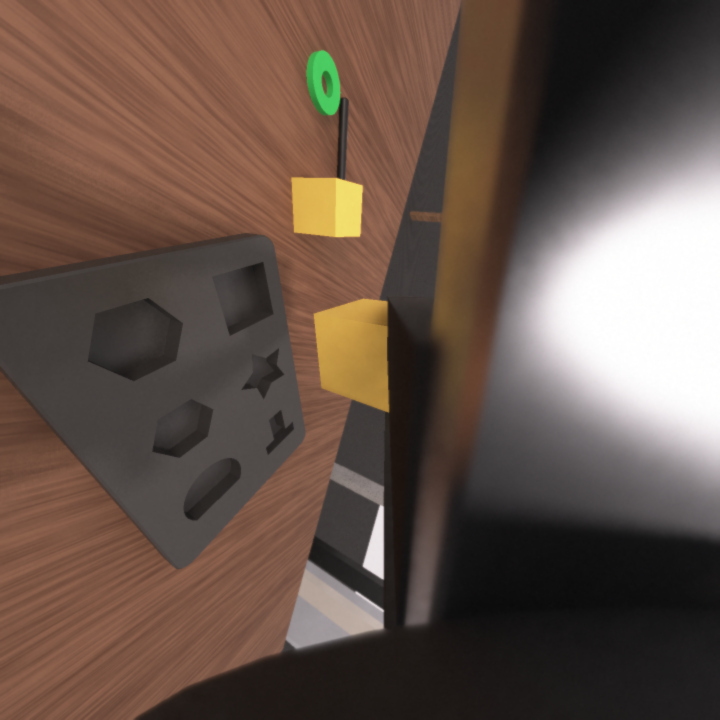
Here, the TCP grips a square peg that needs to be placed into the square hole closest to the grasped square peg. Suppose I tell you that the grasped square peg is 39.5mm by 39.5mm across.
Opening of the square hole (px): (246, 298)
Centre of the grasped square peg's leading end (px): (343, 341)
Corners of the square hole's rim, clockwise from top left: (211, 276), (263, 261), (273, 314), (229, 336)
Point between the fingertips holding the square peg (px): (395, 344)
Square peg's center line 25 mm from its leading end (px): (382, 349)
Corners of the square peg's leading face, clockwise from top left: (313, 313), (363, 298), (365, 361), (321, 388)
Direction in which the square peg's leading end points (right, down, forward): [-0.83, -0.20, 0.53]
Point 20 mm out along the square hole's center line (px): (268, 303)
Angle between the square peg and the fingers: 56°
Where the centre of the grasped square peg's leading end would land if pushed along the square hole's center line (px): (235, 310)
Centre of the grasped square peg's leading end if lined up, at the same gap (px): (353, 324)
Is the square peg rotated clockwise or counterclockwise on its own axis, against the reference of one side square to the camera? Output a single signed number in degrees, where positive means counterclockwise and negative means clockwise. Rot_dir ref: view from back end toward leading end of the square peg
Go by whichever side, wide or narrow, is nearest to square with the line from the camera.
+25
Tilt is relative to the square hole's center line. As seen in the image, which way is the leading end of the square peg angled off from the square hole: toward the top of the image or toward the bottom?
bottom
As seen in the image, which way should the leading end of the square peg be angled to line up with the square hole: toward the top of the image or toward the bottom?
top
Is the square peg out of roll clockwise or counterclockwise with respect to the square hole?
Clockwise
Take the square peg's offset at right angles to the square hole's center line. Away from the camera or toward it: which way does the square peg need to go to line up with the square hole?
away
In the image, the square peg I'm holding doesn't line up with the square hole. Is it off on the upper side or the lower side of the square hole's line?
lower
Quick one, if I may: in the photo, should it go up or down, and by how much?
Up, 10.1 mm
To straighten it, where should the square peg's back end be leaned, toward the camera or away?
It should be leaned away from the camera.
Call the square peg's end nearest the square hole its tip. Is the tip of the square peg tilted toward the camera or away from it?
away
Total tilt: 9°
